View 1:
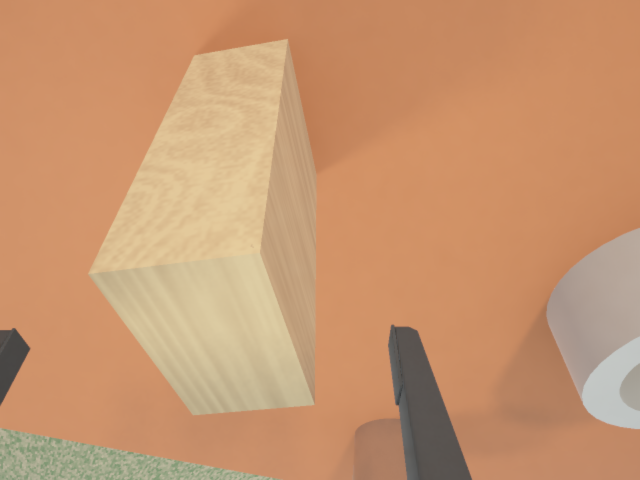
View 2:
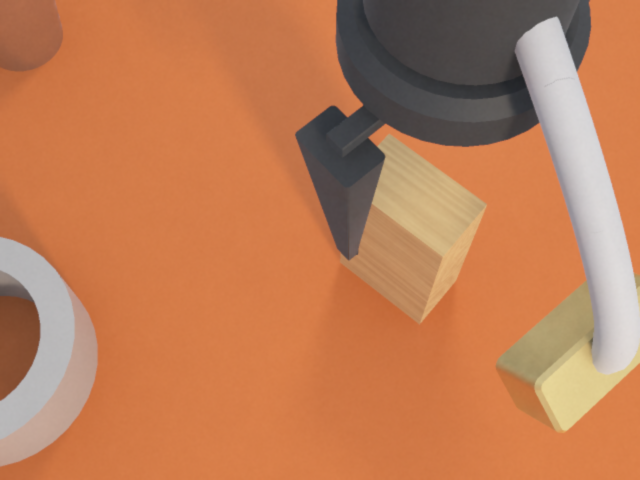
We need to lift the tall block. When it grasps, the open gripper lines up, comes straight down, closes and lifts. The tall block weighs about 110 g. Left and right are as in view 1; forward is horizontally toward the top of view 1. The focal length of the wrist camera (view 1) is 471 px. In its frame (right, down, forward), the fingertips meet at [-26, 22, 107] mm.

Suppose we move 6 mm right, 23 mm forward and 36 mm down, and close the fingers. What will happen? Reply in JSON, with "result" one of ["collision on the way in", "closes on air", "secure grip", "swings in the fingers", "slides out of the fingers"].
{"result": "secure grip"}

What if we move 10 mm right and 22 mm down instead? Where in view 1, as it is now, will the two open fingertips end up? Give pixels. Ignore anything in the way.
[98, 267] and [416, 264]

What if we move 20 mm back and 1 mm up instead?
[55, 385] and [381, 383]

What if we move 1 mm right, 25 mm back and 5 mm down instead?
[76, 377] and [383, 374]
